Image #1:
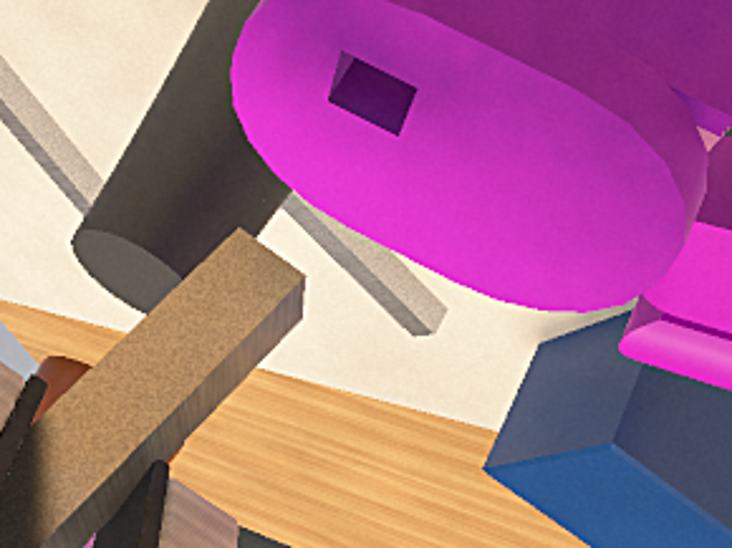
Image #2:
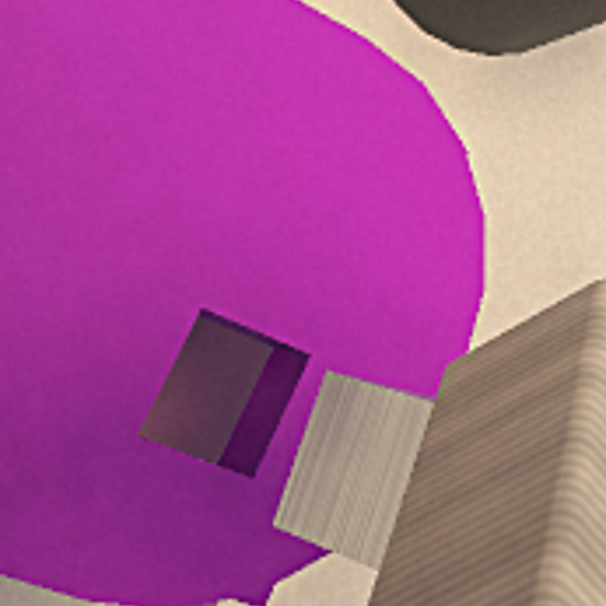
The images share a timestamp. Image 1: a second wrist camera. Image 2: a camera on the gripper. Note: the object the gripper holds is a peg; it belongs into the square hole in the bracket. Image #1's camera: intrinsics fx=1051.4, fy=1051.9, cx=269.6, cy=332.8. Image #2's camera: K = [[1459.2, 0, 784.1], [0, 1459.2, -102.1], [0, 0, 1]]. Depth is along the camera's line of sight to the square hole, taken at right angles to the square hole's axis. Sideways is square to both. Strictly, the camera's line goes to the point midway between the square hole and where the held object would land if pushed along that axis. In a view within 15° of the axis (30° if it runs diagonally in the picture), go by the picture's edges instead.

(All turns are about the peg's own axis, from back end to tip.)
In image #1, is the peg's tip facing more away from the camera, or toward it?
away
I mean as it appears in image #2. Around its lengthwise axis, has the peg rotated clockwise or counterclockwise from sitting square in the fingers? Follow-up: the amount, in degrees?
28 degrees counterclockwise
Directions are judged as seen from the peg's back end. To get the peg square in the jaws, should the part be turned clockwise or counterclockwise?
clockwise
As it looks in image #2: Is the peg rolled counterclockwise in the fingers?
yes
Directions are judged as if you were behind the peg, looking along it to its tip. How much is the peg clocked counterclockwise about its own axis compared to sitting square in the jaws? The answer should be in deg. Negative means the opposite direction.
+28
